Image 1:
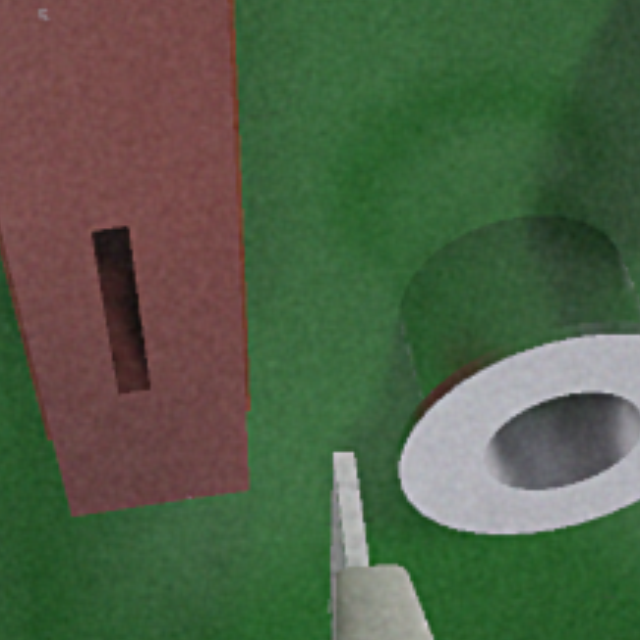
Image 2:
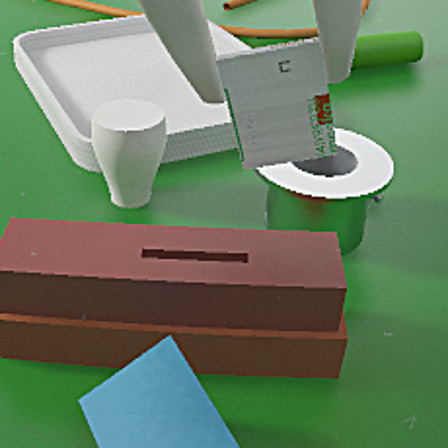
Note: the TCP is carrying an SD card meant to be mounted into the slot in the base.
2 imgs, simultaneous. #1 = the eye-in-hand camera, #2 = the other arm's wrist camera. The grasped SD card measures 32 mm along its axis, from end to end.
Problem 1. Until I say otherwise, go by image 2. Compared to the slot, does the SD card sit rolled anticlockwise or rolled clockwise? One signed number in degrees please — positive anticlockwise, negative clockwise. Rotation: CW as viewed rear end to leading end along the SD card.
-1

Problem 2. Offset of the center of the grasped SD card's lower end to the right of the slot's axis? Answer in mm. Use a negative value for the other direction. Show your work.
Leading end at (290, 160), slot at (194, 255)
Gap along the axis ≈ 15.7 mm
Pushed straight in, it lands at (284, 212)
Its miss has a component of 86.3 px to the right
Scale that way ≈ 4.0 px/mm
Offset = 86.3 / 4.0 = 21.6 mm
So: 21.6

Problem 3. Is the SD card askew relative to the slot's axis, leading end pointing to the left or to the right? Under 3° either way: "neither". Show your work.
Leading end at (290, 160)
30 mm back along its center line: (268, 55)
If it were straight, that would be at (300, 47)
The difference has a component of 31.4 px to the left
At about 4.34 px/mm, that's 31.4 / 4.34 = 7.2 mm
Its rear end leans asin(7.2 / 30) = 14° that way, so its leading end points to the right
So: Right

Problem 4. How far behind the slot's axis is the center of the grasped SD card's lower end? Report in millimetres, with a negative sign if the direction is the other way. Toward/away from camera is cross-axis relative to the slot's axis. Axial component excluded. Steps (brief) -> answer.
Image 2: leading end at (290, 160), slot at (194, 255)
Image 1: leading end at (340, 533), slot at (123, 315)
Let g be the gap along the axis, d the offset away from image 2's camera, and s the offset to the right in image 2
s ≈ 21.6 mm
In image 2 it looks 24.3 mm out along the axis: 0.8 g + 0.6 d - 0.05 s = 24.3
In image 1 it looks 20.2 mm across the axis (right is positive): 1.0 d - 0.05 s = 20.2
Solving: g = 15.8 mm, d = 21.3 mm
So: 21.3

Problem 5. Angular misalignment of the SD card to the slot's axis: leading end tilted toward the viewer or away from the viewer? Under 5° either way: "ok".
Away

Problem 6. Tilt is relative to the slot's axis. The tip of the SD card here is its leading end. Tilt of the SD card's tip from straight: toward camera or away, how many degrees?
Away, 7°
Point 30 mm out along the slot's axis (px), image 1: (158, 566)
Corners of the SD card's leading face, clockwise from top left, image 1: (333, 450), (353, 450), (347, 607), (329, 608)
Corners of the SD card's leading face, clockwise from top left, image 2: (243, 165), (337, 150), (338, 155), (243, 170)
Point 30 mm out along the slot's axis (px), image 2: (198, 144)
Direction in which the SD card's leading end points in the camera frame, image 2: [0.30, 0.79, 0.54]
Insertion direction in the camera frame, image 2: [0.04, 0.87, 0.50]
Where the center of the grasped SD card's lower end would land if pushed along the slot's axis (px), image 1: (314, 420)

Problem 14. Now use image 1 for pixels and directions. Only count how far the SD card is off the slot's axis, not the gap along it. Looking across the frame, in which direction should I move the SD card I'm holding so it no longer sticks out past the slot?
To the left.

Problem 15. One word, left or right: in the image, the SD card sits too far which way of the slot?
right

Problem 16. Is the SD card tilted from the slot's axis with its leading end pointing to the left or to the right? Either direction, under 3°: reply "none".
Right

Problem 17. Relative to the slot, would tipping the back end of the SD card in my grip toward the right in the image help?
Yes
